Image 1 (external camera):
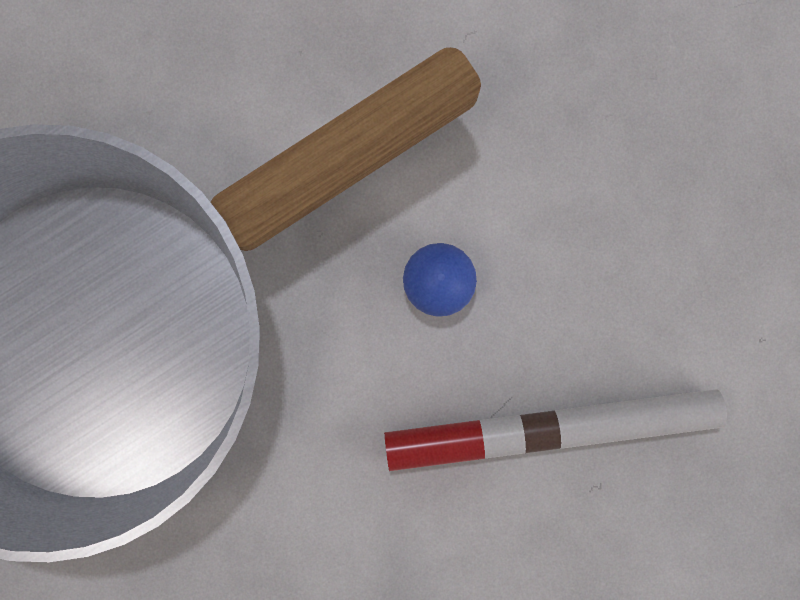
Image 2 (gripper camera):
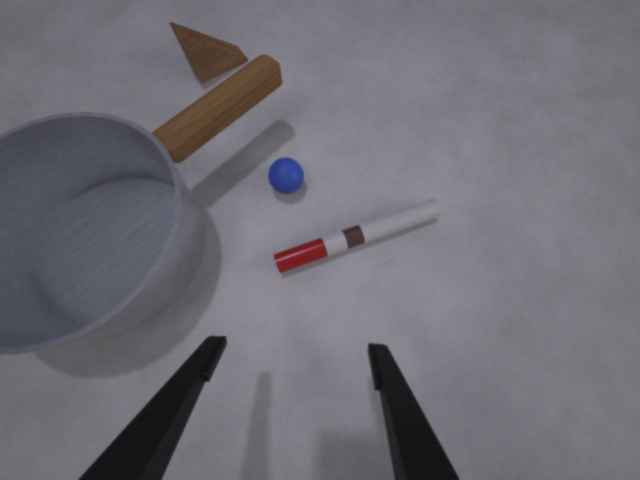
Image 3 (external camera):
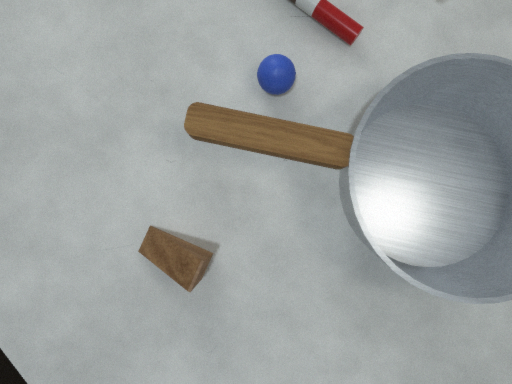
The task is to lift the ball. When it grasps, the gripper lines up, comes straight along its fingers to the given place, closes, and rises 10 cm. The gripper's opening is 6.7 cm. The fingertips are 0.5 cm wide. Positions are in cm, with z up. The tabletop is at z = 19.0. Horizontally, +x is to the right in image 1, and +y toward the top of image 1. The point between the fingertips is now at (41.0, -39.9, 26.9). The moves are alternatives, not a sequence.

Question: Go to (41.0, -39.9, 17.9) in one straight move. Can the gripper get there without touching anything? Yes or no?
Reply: No

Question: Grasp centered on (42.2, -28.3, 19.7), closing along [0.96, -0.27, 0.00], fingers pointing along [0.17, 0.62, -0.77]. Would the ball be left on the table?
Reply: Yes.

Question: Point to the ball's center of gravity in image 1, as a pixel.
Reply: (439, 279)
